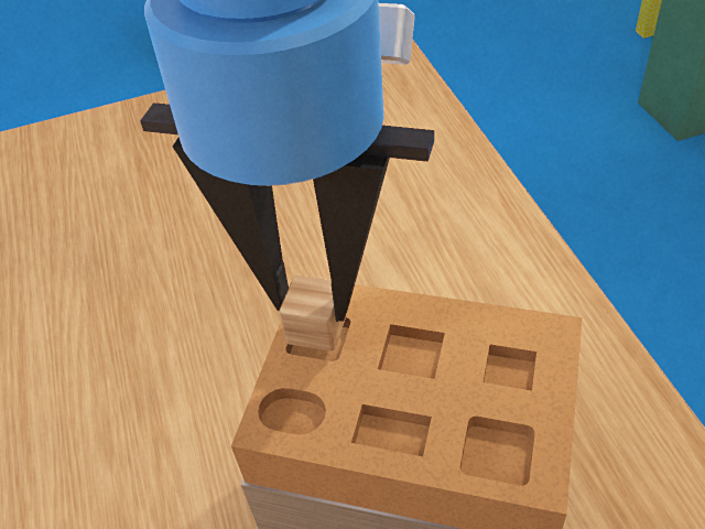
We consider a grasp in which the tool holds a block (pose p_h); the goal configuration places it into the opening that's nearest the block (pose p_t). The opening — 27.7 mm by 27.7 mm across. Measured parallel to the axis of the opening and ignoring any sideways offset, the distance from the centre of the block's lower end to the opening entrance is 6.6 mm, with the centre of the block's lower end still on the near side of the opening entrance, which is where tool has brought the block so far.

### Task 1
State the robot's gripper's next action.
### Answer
It's lined up and straight, so push it straight in.

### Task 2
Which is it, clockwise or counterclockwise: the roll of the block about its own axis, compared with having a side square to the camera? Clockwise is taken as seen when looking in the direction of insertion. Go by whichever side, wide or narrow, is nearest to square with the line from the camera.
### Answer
Clockwise

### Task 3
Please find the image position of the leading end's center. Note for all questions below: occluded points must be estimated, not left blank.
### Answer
[316, 328]

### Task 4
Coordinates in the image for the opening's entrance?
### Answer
[318, 335]

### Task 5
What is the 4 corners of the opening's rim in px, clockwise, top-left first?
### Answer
[300, 310], [352, 318], [337, 362], [283, 353]

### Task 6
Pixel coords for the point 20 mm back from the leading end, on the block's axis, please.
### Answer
[312, 302]

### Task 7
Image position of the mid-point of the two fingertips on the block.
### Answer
[313, 310]

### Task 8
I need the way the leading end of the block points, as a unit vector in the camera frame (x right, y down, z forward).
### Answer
[0.08, 0.67, 0.74]

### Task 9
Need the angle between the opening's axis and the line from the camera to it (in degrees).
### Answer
38 degrees

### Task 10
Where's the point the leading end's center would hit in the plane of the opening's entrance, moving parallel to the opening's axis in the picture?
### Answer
[318, 336]

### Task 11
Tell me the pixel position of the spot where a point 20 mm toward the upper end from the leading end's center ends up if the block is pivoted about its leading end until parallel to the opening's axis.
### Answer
[312, 302]
